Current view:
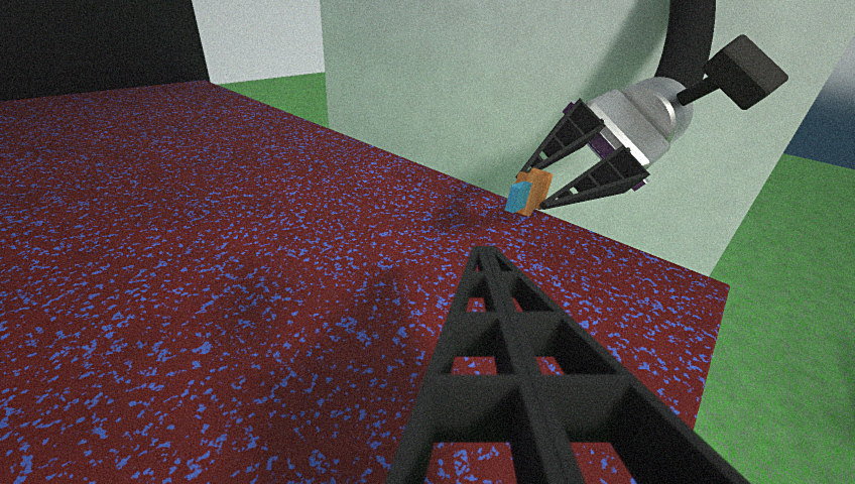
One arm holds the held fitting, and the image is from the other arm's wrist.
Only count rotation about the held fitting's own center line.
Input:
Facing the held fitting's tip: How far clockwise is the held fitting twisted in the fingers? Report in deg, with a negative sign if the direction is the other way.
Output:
-32
